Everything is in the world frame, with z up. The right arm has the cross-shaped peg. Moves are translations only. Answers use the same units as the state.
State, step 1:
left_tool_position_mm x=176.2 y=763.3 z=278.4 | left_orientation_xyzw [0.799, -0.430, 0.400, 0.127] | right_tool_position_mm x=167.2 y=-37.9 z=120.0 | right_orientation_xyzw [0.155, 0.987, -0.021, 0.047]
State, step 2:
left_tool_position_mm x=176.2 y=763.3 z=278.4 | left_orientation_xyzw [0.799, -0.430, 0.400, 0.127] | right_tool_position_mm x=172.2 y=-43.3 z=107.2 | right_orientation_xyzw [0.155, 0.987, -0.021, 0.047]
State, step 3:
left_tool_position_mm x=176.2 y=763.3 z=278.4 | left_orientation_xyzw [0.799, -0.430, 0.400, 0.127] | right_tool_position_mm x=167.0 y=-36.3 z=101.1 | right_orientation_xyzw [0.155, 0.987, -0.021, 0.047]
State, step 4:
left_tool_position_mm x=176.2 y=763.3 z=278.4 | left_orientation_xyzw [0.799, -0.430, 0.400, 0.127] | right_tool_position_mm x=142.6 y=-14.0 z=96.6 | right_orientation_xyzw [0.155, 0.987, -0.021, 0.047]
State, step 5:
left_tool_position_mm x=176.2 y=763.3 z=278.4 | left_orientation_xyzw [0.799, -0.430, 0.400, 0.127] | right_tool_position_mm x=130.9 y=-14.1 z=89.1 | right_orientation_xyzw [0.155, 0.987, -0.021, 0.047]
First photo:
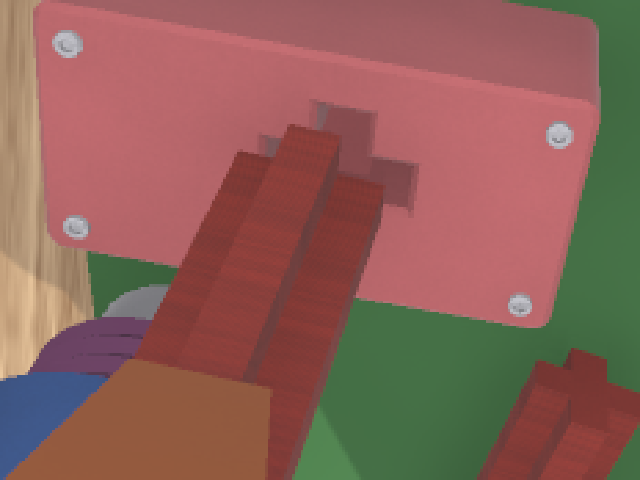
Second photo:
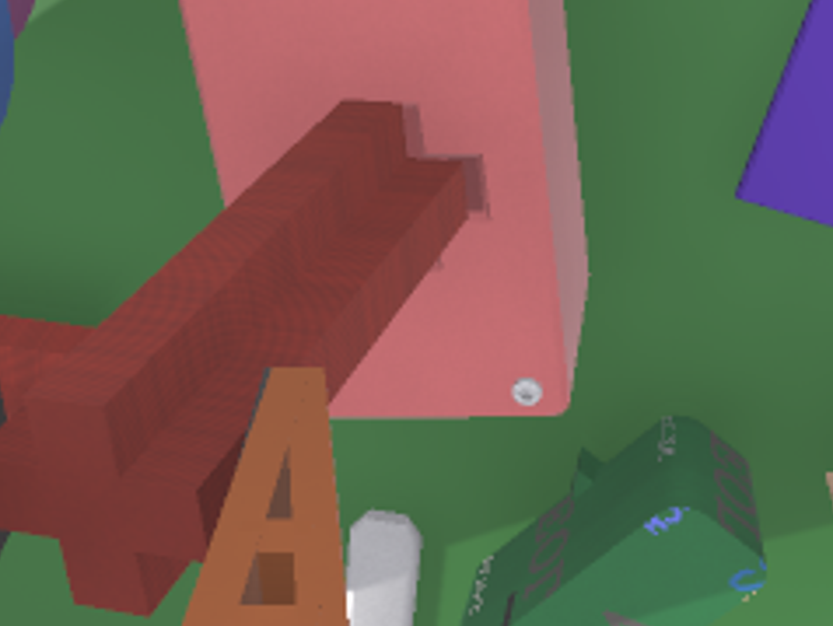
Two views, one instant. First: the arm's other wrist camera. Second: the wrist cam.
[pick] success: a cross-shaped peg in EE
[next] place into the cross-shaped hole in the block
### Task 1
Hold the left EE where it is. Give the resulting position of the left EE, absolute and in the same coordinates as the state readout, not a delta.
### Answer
x=176.2 y=763.3 z=278.4
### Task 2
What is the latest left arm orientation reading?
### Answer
[0.799, -0.430, 0.400, 0.127]
